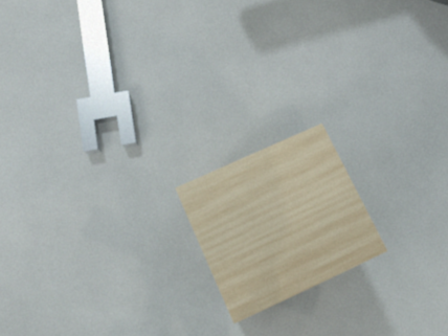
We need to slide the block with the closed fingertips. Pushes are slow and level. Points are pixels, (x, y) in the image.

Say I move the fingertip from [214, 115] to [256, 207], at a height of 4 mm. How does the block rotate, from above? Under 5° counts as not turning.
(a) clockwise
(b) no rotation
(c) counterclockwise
b
